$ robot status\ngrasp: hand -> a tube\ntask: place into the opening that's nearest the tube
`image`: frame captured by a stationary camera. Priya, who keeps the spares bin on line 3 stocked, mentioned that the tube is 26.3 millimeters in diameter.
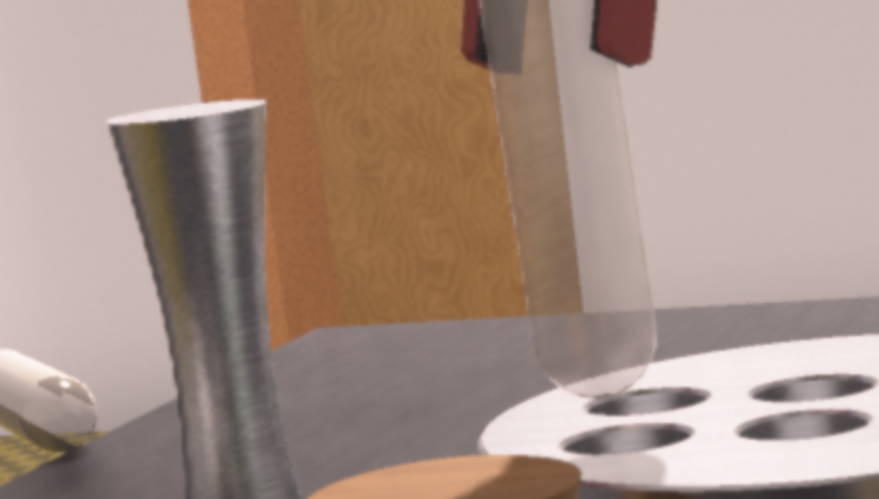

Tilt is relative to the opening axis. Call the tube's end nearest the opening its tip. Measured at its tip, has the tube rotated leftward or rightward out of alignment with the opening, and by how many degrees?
Rightward, 2.4°
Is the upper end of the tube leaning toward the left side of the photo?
Yes
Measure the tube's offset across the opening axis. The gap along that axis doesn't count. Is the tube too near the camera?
Yes
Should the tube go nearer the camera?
No
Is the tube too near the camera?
Yes
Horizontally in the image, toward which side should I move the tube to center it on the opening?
The right.
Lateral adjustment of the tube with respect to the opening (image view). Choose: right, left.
Right
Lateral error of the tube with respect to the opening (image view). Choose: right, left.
Left
